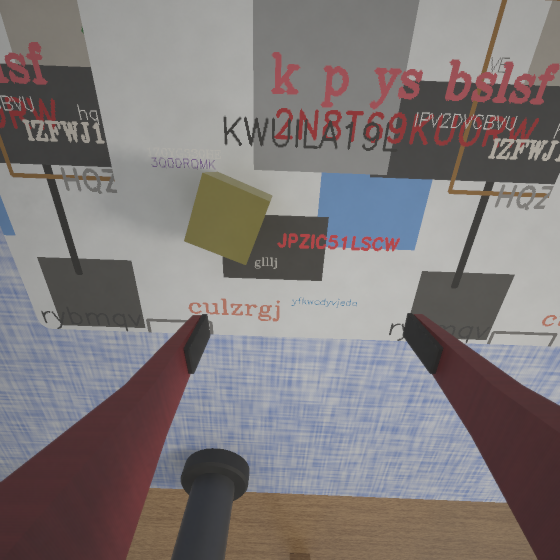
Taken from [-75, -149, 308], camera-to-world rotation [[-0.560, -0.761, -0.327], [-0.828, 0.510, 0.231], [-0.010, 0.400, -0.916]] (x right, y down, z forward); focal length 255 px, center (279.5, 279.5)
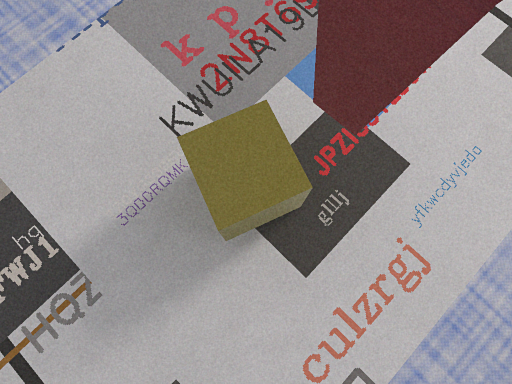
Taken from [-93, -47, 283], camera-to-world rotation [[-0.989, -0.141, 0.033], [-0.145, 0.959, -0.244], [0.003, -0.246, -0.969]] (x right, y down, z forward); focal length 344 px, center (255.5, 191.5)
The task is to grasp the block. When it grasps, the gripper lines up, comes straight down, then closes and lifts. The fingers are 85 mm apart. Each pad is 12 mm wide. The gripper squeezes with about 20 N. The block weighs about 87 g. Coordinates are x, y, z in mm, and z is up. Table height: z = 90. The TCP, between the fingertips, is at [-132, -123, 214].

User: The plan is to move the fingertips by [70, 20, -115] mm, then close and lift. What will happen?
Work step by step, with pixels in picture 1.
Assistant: Open fingertips: [170, 191] and [279, 190]
Their height above the table: 9 mm
Way in: clear.
The fingers overlap it by 33 mm from their tips.
Width at the pads: 49 mm
Once gripped, the pads press on it about 10° from head-on.
Weight: about 87 g
Center of mass: [231, 216], 19 mm horizontally from the middle of where it's gripped
The pads can hold that.
Answer: It's held firmly, and lifts cleanly.

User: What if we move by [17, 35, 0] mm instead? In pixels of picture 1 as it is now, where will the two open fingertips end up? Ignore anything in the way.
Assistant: [123, 334] and [313, 334]

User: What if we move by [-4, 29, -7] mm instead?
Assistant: [174, 350] and [347, 350]

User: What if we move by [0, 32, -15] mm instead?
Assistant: [169, 337] and [332, 337]

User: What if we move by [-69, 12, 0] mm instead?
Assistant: [276, 425] and [435, 426]
